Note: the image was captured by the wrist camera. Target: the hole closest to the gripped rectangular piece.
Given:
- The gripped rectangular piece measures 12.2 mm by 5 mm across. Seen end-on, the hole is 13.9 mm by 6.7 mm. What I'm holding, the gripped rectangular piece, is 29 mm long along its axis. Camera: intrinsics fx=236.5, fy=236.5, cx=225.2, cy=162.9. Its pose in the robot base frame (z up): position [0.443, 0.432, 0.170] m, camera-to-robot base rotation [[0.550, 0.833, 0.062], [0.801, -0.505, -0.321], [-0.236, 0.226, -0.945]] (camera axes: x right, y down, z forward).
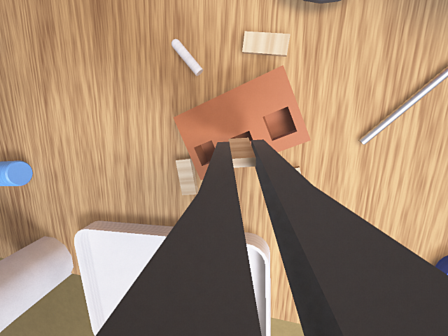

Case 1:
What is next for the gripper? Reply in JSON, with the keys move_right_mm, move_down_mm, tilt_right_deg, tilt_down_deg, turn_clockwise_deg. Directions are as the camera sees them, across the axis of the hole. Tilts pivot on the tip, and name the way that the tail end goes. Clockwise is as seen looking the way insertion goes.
{"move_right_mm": -0.1, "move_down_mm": -0.2, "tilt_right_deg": -16, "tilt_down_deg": -13, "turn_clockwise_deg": -22}

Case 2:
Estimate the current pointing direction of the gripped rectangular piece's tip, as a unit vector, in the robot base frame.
[-0.33, -0.10, -0.94]

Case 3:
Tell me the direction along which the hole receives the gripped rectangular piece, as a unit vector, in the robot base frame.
[0.00, 0.00, -1.00]

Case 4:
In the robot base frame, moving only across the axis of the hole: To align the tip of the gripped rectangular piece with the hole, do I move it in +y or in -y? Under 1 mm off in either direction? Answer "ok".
ok

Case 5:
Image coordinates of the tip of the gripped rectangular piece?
(238, 142)

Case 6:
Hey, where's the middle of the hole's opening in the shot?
(241, 139)

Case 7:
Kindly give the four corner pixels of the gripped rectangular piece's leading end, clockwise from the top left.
(228, 138), (248, 137), (248, 145), (228, 146)

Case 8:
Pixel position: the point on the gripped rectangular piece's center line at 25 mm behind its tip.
(242, 159)

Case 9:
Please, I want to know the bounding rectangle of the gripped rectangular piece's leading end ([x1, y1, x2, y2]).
[228, 137, 248, 146]

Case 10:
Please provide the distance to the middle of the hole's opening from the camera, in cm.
15.5 cm

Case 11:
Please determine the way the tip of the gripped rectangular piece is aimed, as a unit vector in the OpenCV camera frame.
[-0.04, -0.44, 0.90]

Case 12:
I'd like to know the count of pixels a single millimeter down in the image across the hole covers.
1.5

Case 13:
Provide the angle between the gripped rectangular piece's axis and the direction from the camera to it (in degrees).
22°

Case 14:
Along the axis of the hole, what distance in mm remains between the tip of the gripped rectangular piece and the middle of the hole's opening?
Can't tell exactly when looking along the axis: about 0 to 15 mm. A look from the side would help.

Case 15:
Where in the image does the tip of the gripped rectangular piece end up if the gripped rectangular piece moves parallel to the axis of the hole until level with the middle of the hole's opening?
(241, 139)

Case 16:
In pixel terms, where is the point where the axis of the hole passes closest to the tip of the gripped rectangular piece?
(238, 141)

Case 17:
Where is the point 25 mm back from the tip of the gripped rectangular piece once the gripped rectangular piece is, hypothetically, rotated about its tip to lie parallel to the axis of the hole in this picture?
(229, 149)

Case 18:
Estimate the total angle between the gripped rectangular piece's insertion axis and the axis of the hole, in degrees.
20°
